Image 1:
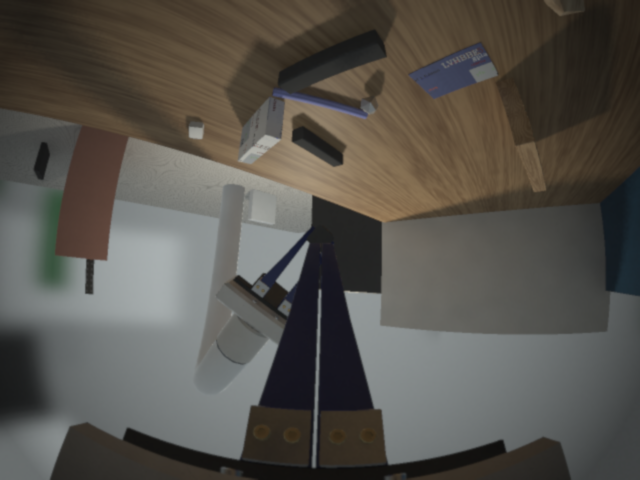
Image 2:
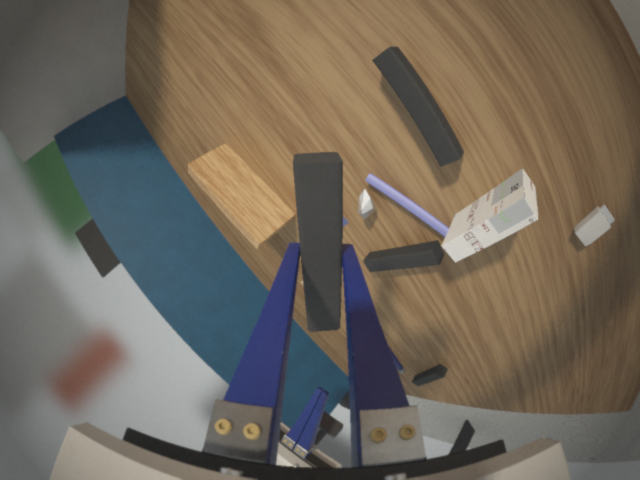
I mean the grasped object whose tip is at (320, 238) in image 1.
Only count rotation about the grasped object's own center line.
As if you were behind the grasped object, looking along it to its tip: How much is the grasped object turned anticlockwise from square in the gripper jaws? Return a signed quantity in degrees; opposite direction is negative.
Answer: 5

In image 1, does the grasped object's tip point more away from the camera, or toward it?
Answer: Toward
